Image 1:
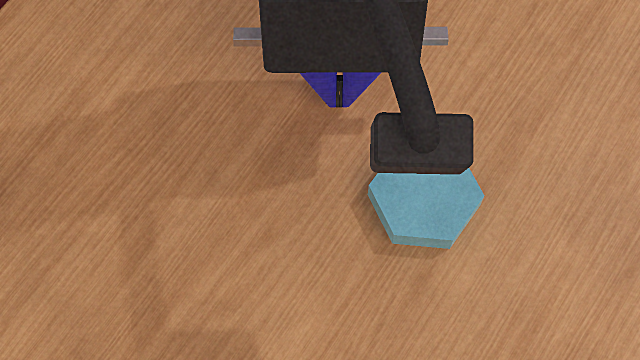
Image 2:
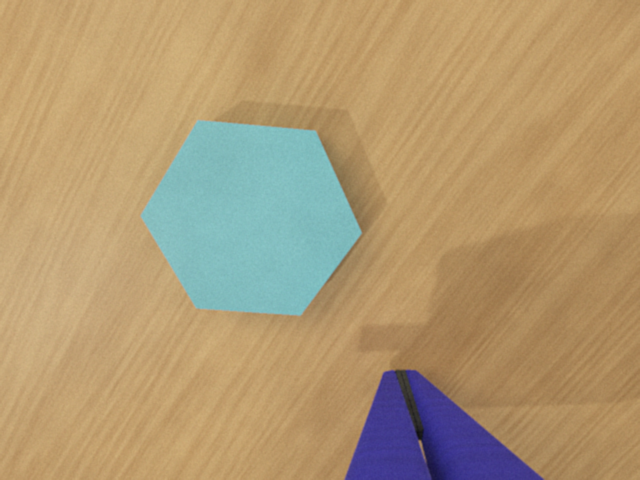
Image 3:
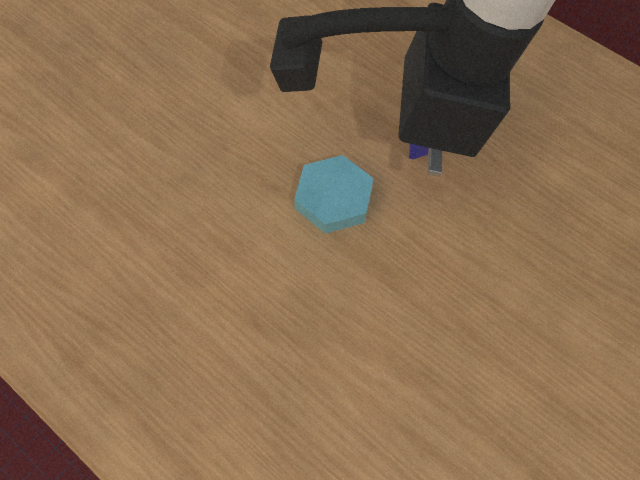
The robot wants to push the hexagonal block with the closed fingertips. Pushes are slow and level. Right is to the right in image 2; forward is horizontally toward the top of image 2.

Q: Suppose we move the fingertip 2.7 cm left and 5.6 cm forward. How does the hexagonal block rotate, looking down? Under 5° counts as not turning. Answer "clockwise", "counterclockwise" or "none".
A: counterclockwise

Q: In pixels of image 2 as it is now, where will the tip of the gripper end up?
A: [323, 219]

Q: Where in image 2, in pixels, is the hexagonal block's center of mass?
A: [255, 219]

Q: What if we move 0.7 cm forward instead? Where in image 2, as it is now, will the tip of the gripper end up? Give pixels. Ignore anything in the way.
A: [400, 355]

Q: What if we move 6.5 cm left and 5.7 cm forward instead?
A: [199, 214]

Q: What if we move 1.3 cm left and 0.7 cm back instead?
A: [363, 390]
